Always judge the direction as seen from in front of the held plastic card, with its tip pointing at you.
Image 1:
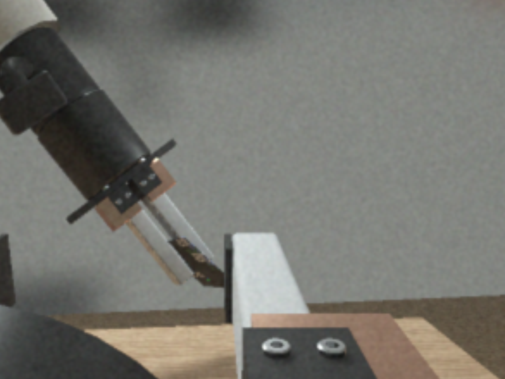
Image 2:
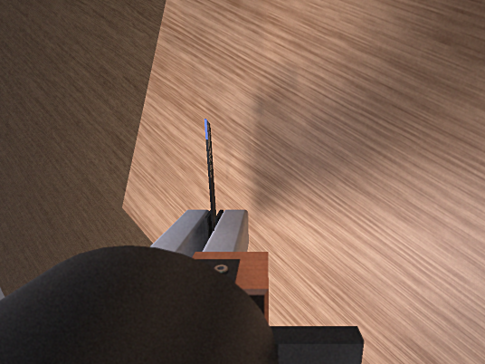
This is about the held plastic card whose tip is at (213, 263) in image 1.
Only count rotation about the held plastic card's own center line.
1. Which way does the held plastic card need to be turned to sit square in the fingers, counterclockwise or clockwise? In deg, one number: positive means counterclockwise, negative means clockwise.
-10
